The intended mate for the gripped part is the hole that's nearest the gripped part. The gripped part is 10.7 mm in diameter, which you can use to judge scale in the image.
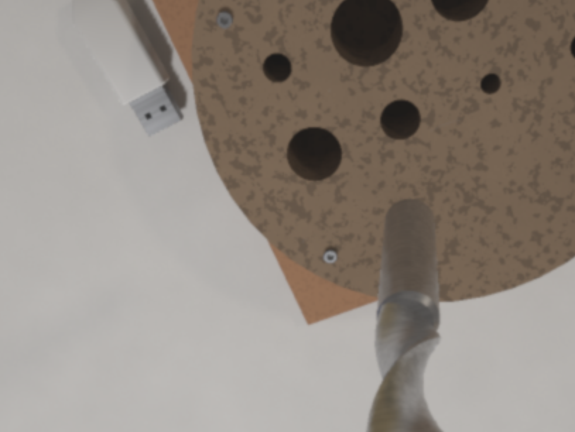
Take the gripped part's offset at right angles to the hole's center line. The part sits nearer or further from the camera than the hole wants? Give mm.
Further, 7.4 mm.

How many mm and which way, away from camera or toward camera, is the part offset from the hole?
7.4 mm away from the camera.

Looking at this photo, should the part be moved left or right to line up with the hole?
It should be moved right.

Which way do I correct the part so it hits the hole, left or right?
right

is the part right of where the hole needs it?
no

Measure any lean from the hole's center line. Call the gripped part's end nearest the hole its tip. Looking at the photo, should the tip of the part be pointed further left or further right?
It should be pointed further left.

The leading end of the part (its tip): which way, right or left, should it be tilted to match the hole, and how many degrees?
Left, 4°

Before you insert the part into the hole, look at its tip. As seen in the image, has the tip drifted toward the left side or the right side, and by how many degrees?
The right side, 4 degrees
